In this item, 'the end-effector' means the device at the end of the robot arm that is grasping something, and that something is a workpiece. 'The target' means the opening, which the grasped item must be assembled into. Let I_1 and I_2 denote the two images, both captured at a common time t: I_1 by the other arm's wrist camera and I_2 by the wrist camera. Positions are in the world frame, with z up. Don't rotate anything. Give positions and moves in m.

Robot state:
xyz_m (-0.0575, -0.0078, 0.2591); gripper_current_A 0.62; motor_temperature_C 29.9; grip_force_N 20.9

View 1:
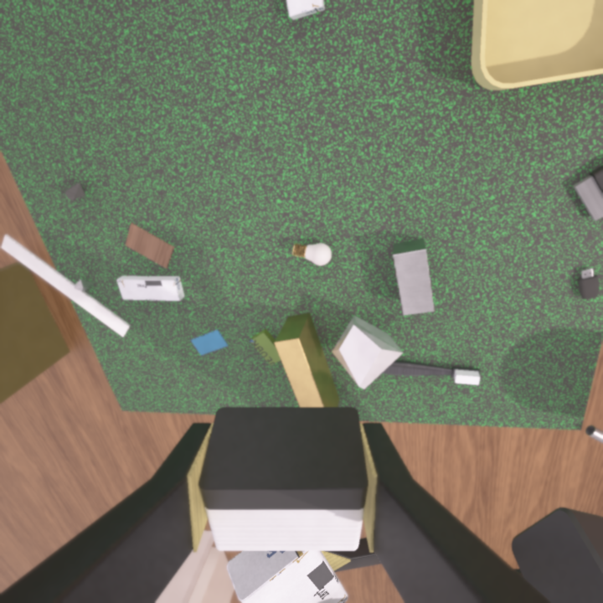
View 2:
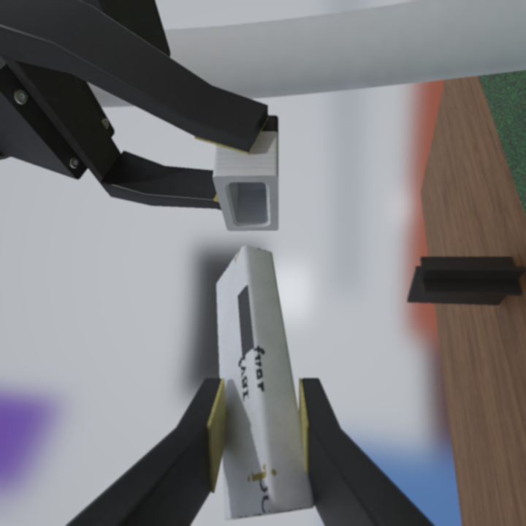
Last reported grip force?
20.9 N

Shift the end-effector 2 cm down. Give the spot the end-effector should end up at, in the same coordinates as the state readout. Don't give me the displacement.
(-0.0575, -0.0078, 0.2391)
